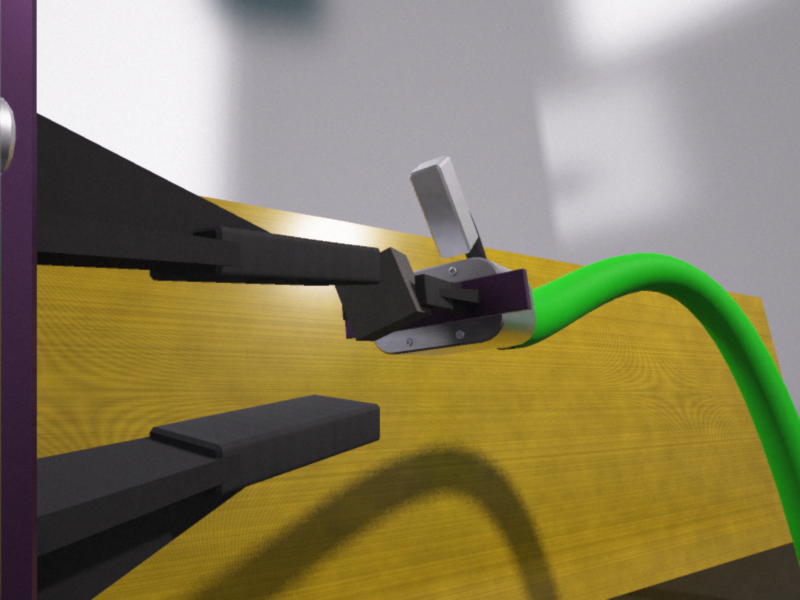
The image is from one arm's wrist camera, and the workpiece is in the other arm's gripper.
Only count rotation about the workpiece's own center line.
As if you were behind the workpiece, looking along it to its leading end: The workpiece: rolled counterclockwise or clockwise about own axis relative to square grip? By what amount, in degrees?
clockwise, 16°
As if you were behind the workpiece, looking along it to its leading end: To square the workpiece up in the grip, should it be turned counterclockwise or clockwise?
counterclockwise
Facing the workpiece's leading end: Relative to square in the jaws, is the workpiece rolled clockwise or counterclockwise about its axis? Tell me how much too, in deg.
counterclockwise, 16°
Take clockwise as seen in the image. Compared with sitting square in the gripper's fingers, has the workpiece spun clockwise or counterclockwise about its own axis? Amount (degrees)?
counterclockwise, 16°
